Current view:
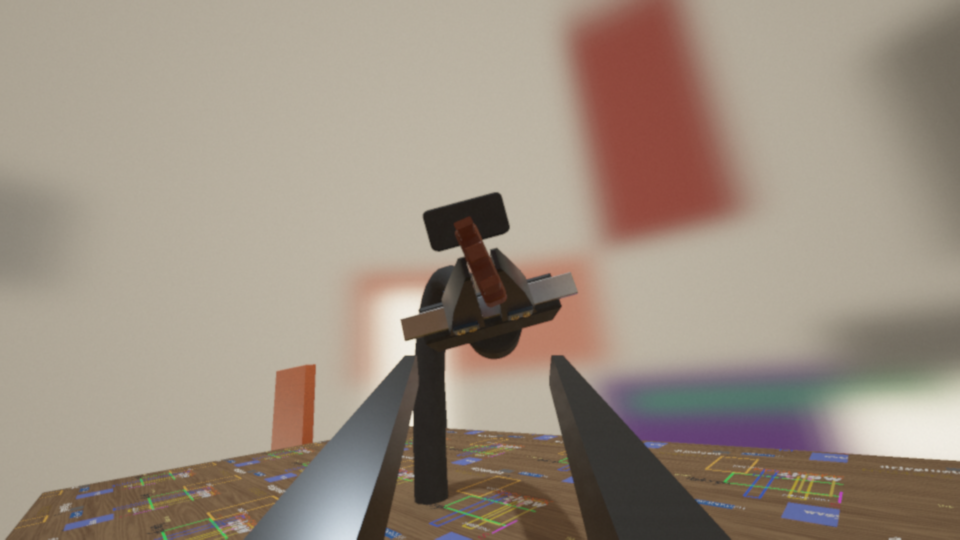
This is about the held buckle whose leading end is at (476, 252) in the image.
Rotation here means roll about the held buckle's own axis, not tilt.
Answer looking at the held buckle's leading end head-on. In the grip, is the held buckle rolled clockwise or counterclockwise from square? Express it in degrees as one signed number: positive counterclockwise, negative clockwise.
8
